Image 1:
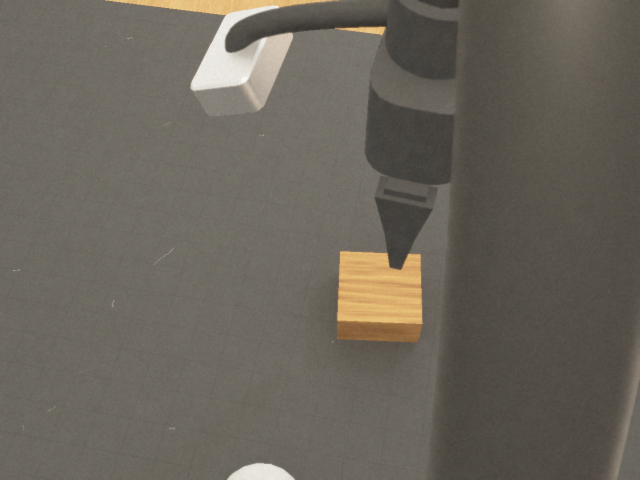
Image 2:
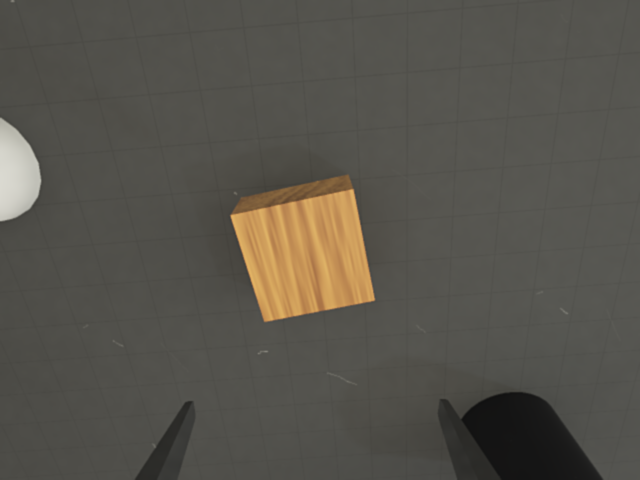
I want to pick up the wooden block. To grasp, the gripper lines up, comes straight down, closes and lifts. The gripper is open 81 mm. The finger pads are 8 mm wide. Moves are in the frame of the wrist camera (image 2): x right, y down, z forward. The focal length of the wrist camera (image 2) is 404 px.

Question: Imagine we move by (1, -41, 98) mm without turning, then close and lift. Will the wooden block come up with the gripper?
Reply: Yes.
